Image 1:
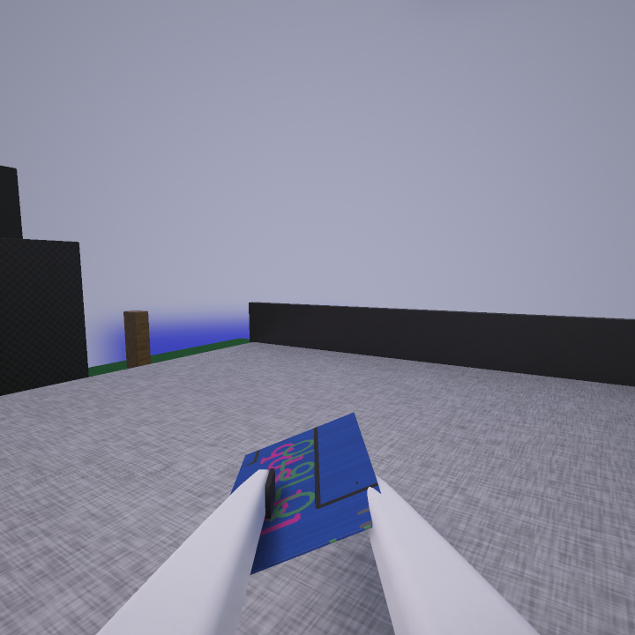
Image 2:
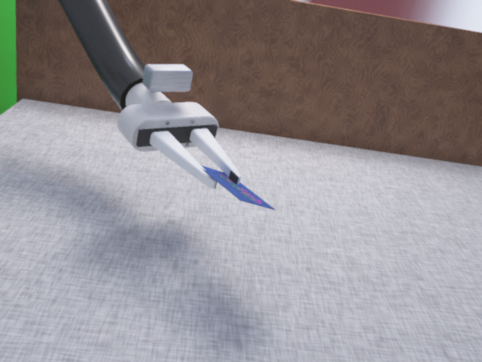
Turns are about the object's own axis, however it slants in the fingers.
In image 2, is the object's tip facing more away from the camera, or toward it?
toward
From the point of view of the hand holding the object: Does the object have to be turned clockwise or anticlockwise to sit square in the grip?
clockwise
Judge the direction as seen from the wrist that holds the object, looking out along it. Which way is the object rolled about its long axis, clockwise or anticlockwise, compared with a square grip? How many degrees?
21 degrees anticlockwise
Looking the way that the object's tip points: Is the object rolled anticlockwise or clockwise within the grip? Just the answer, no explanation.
anticlockwise
